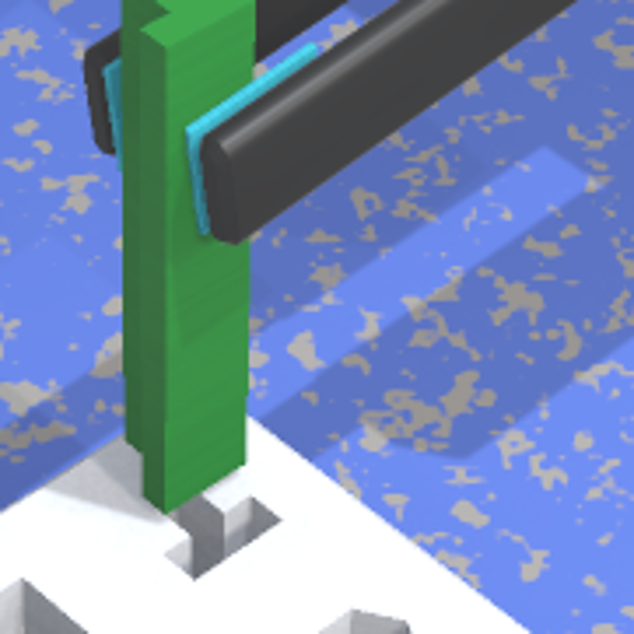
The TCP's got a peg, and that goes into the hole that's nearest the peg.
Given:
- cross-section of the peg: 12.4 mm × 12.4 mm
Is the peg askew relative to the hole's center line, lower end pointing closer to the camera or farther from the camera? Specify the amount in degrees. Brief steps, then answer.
Lower end at (171, 460)
50 mm back along its center line: (172, 131)
If it were straight, that would be at (172, 131)
The difference has a component of 0.0 px farther from the camera
At about 5.98 px/mm, that's 0.0 / 5.98 = 0.0 mm
Its rear end leans asin(0.0 / 50) = 0° that way
Answer: 0°

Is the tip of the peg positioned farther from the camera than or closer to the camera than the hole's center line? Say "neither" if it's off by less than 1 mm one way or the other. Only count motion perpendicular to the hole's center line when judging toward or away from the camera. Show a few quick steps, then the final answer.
Lower end at (171, 460), hole at (199, 518)
Gap along the axis ≈ 1.7 mm
Pushed straight in, it lands at (171, 471)
Its miss has a component of 47.2 px farther from the camera
Scale that way ≈ 6.3 px/mm
Offset = 47.2 / 6.3 = 7.5 mm
Answer: farther

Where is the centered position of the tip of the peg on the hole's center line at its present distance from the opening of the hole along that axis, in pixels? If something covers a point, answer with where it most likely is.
(199, 507)
